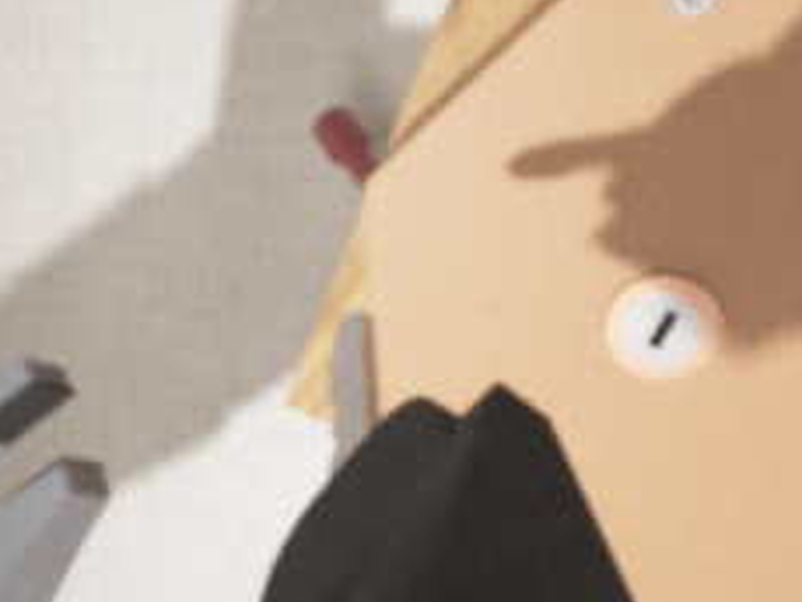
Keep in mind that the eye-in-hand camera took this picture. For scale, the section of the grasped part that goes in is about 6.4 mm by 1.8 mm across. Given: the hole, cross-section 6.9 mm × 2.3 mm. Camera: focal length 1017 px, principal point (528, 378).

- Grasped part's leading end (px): (349, 321)
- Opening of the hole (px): (662, 329)
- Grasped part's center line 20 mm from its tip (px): (353, 416)
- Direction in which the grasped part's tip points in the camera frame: [-0.16, -0.51, 0.84]
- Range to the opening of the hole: 15.9 cm
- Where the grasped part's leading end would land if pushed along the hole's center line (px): (411, 208)
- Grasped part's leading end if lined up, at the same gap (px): (673, 471)
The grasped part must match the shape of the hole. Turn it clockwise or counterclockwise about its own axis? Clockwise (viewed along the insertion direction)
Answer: Counterclockwise
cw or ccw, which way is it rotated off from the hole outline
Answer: cw
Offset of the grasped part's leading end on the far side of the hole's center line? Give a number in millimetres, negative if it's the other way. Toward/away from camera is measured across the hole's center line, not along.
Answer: -12
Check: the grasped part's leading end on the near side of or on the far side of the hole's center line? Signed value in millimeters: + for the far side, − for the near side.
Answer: -12
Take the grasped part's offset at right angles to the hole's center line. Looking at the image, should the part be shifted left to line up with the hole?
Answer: No
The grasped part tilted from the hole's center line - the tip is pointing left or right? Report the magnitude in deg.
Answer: 14 deg left
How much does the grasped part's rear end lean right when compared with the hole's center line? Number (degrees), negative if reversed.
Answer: 14
